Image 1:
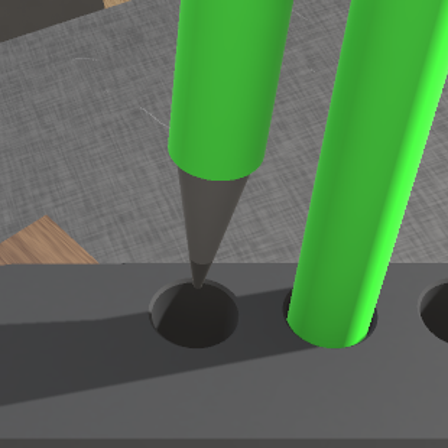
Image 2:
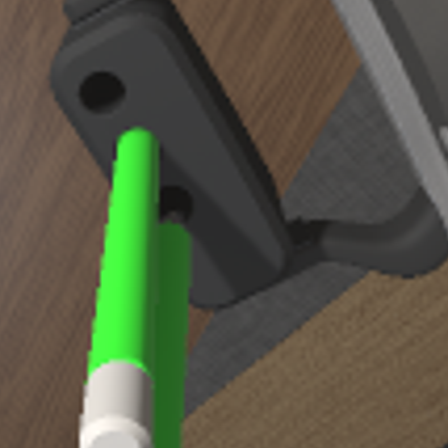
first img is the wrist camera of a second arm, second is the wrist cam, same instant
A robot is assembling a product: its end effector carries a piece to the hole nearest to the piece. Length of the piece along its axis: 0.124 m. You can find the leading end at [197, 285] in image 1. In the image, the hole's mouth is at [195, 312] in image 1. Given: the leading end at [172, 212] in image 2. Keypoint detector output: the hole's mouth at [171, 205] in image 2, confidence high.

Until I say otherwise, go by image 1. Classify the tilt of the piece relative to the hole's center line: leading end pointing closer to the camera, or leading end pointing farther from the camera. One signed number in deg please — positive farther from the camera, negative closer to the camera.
-1.3
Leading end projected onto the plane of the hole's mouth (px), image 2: [171, 205]
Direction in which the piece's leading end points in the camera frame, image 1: [-0.03, 0.58, 0.81]
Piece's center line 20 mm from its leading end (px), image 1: [225, 79]
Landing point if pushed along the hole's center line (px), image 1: [195, 312]
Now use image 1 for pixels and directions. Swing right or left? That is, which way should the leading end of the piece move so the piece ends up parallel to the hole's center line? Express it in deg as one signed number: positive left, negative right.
-2.1
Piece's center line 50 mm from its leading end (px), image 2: [159, 345]
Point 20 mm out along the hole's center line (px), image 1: [211, 124]
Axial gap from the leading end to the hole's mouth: 3 mm
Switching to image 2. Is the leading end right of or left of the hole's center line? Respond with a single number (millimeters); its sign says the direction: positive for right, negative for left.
0
